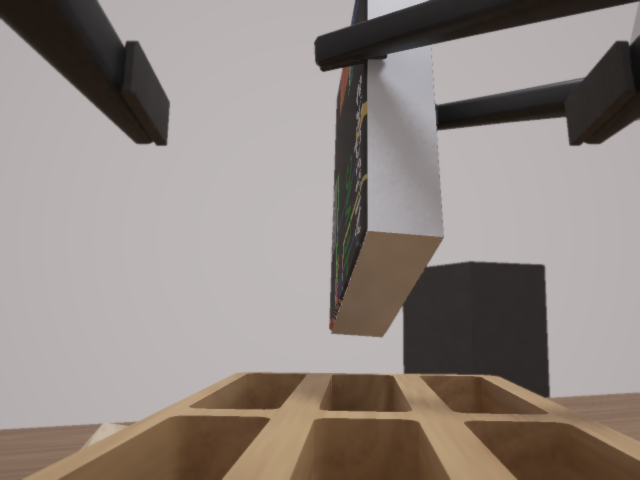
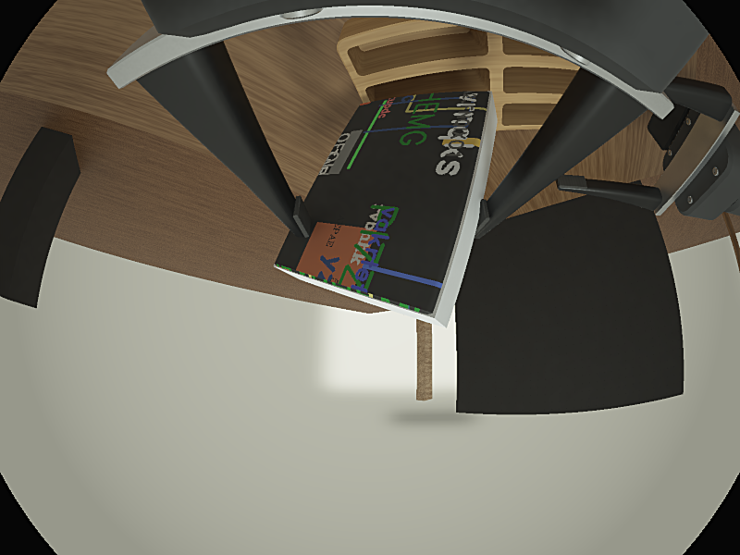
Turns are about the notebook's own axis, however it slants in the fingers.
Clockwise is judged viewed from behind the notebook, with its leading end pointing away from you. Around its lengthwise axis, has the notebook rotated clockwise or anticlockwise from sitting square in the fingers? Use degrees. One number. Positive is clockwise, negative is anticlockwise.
-29

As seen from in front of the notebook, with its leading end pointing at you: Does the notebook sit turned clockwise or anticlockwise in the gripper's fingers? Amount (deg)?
29° clockwise

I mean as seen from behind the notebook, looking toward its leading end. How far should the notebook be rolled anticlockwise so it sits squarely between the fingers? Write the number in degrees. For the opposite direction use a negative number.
-29
